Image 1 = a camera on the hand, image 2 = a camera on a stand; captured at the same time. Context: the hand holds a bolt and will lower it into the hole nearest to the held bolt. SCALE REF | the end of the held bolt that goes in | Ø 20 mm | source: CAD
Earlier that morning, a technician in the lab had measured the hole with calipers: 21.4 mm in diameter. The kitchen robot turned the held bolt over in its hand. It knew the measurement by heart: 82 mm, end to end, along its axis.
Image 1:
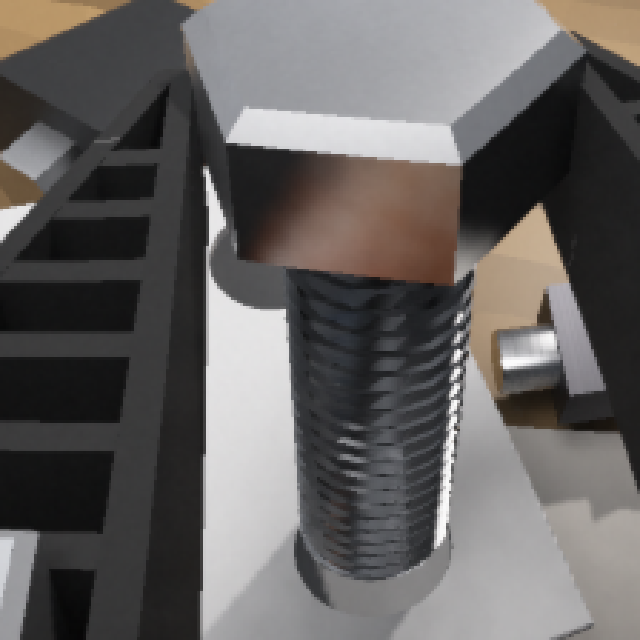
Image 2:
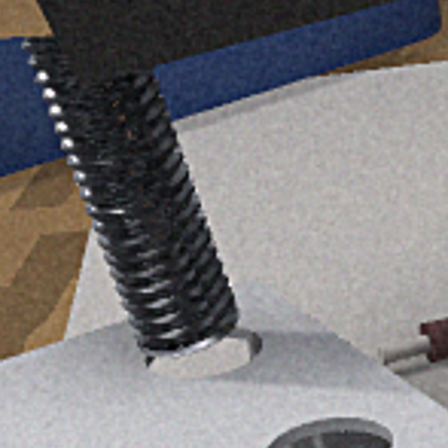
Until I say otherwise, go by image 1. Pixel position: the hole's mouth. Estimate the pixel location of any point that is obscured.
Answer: (373, 546)
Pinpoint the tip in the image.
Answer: (373, 522)
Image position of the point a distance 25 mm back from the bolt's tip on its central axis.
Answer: (377, 418)
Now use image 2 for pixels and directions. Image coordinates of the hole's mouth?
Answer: (204, 351)
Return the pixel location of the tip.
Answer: (189, 331)
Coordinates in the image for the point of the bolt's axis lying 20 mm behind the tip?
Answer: (154, 235)
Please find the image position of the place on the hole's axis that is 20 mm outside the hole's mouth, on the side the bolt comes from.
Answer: (186, 250)
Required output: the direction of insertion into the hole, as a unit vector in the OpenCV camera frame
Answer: [0.11, 0.91, 0.39]
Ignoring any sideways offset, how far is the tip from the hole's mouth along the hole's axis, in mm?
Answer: 4.6 mm
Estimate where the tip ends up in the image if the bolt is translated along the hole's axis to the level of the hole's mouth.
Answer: (193, 354)
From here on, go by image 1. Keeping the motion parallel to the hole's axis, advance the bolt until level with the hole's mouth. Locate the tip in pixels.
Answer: (371, 533)
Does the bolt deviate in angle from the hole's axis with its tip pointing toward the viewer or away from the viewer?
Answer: toward
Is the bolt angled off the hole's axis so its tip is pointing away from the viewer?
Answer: no
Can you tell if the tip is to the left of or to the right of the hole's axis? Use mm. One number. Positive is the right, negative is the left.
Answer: -0.5
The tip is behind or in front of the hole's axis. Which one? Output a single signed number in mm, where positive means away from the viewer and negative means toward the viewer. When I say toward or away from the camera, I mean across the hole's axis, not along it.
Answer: +1.9
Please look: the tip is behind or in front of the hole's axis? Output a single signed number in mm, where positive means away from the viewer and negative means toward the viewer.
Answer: +1.9
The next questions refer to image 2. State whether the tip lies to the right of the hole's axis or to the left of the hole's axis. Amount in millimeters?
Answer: 1.9 mm left
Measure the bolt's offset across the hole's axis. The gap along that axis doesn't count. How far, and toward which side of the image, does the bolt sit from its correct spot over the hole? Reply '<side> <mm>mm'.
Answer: left 1.9mm
